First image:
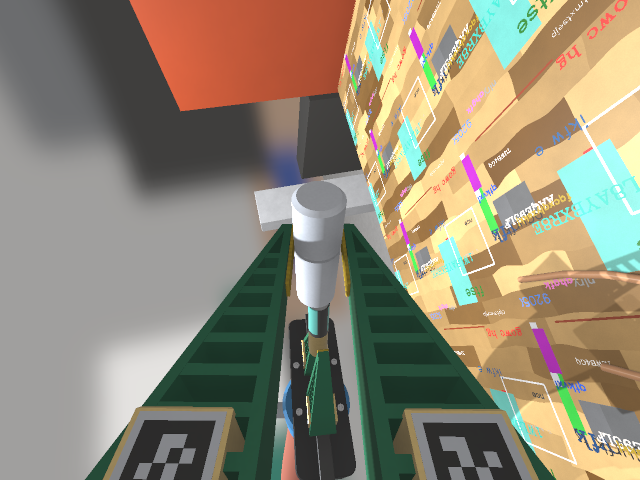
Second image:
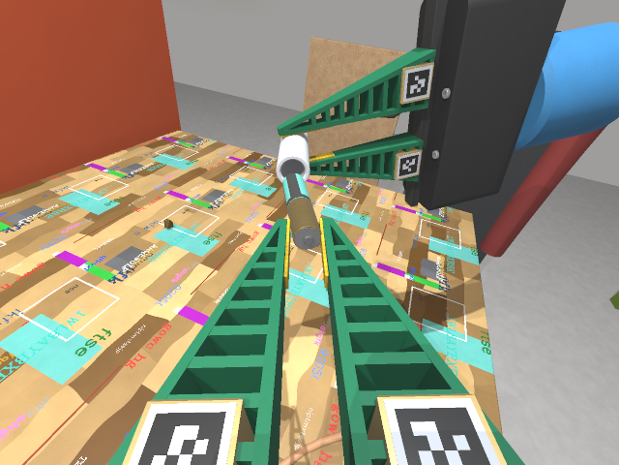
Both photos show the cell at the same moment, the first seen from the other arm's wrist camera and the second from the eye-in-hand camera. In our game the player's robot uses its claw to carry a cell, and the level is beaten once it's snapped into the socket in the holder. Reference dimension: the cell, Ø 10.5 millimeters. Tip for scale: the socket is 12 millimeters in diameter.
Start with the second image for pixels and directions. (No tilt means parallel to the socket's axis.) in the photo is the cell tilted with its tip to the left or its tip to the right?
left
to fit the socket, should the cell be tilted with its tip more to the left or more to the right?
right
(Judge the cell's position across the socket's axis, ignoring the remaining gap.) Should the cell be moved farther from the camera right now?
No
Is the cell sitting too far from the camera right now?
Yes
